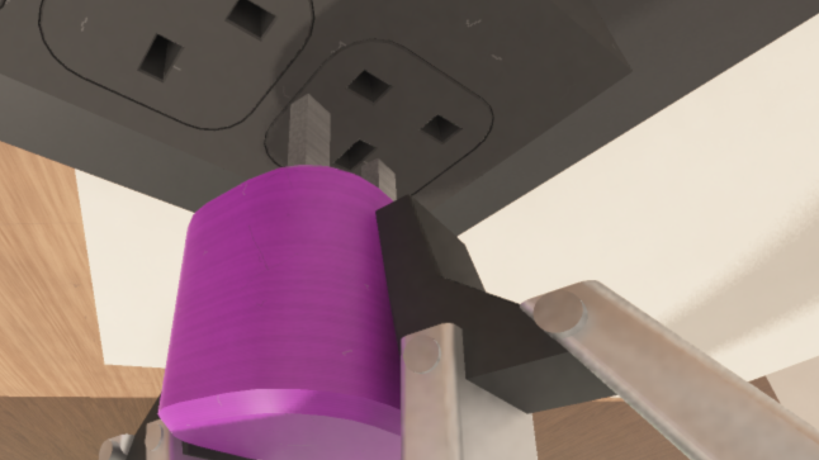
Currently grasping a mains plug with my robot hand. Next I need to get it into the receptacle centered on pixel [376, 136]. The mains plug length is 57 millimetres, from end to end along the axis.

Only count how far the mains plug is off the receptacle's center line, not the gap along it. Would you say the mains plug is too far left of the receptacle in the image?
Yes
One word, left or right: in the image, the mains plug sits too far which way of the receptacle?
left
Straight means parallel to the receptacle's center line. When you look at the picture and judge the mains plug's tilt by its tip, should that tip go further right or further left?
The tip should go further left.
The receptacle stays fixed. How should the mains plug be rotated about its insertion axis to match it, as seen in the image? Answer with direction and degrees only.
counterclockwise 14 degrees
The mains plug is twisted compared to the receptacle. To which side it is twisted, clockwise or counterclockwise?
Clockwise
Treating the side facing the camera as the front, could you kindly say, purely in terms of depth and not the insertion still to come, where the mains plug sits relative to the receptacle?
In front of it
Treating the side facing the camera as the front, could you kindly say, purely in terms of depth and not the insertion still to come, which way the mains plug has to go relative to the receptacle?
Toward the back
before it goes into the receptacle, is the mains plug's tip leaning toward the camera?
yes
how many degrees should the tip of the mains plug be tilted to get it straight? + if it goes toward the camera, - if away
-3°
